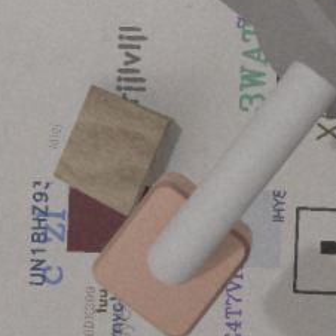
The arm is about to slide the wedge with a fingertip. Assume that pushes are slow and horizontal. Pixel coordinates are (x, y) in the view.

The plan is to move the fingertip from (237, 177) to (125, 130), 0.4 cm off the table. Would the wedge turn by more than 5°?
Yes.

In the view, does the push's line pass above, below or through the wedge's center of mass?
Above it

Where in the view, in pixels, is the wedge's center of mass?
(122, 153)
